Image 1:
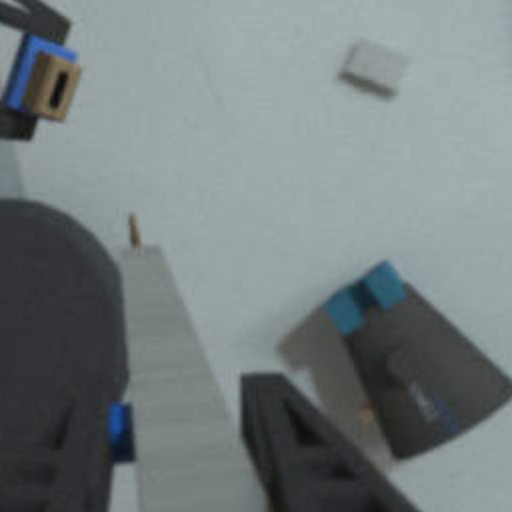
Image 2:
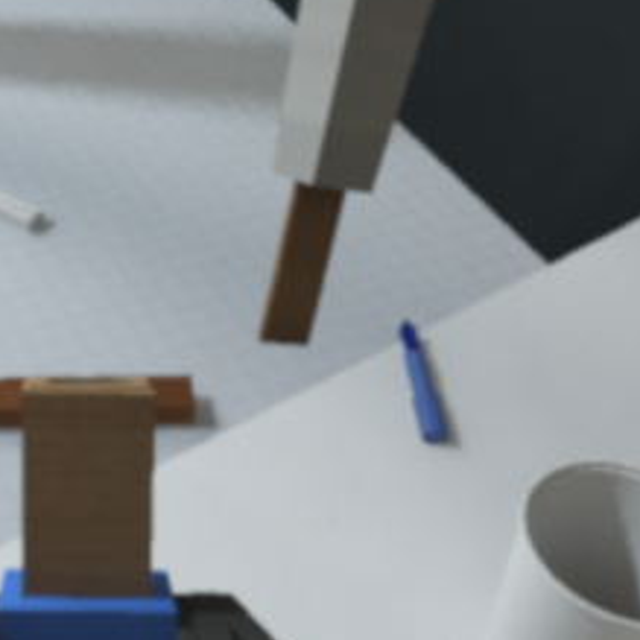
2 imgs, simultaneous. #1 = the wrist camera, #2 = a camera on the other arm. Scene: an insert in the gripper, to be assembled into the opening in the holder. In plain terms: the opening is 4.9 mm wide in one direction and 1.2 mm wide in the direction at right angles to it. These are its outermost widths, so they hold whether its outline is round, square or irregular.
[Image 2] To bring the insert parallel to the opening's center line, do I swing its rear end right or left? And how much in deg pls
left, 11°
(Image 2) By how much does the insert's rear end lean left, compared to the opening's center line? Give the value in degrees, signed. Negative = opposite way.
-11
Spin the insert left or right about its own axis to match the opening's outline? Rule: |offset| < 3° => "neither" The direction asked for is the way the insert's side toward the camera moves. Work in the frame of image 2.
left
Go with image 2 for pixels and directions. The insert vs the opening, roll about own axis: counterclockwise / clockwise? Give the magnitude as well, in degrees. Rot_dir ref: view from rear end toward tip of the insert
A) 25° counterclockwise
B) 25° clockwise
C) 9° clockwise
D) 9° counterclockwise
A
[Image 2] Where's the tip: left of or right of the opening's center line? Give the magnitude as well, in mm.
right, 13.2 mm
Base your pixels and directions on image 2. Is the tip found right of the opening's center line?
yes
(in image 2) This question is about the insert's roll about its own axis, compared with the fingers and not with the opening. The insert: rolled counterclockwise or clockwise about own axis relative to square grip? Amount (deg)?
counterclockwise, 1°
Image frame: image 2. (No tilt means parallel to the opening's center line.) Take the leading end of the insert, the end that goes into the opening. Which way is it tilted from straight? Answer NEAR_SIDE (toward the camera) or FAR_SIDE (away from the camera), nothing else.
FAR_SIDE
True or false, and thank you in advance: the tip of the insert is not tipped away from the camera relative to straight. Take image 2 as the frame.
False
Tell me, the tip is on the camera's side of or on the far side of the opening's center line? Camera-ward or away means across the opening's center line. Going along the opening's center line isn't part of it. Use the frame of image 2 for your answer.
far side
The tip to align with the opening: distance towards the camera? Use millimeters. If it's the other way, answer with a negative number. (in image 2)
18.0
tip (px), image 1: [132, 227]
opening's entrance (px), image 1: [58, 90]
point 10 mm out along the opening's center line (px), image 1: [72, 99]
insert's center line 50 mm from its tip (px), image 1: [182, 453]
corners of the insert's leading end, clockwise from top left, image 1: [128, 213], [133, 212], [135, 241], [130, 241]
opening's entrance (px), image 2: [88, 380]
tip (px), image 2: [282, 343]
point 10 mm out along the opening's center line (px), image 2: [90, 219]
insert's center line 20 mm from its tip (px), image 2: [346, 78]
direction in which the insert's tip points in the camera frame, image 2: [-0.19, 0.95, 0.26]
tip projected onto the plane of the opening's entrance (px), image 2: [282, 348]
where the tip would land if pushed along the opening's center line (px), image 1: [131, 226]
